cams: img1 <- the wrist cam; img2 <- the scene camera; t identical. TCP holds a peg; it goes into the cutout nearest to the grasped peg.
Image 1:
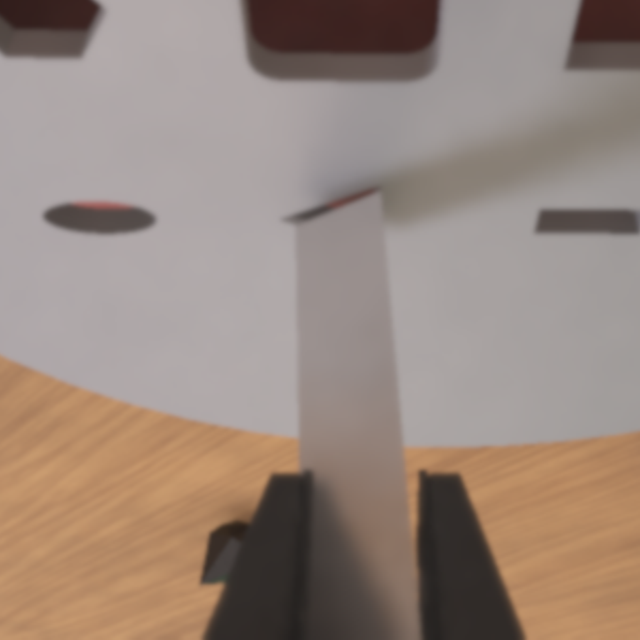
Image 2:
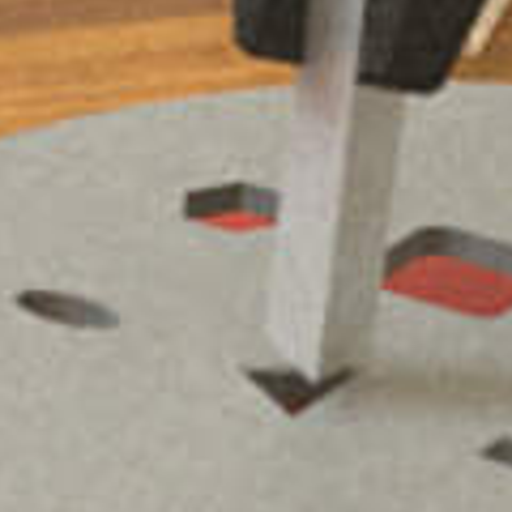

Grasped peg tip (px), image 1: x=352, y=223
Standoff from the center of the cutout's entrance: 2 mm
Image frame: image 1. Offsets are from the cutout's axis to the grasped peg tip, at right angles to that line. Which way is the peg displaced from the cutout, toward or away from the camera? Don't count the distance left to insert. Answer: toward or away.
toward
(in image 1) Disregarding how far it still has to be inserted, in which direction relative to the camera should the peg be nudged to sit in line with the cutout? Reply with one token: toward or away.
away
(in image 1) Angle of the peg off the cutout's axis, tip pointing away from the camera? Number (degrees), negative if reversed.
+3
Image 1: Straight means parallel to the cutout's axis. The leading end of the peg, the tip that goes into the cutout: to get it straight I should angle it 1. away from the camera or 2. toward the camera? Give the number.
2
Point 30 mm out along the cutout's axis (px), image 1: x=340, y=483
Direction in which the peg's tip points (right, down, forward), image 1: [-0.06, -0.74, 0.67]
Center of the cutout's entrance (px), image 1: x=345, y=220
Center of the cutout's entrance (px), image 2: x=295, y=382
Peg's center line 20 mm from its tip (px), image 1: x=362, y=388
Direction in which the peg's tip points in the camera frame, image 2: [-0.05, 0.90, 0.43]
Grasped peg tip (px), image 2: x=317, y=356
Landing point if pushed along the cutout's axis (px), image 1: x=352, y=207
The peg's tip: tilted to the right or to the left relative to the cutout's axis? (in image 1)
Left
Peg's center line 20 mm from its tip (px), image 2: x=340, y=171
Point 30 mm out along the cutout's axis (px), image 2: x=305, y=102
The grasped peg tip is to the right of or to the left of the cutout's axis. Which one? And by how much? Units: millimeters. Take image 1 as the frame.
1 mm right
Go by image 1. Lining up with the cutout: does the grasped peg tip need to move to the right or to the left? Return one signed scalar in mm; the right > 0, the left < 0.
-1
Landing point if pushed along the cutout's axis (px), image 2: x=316, y=375
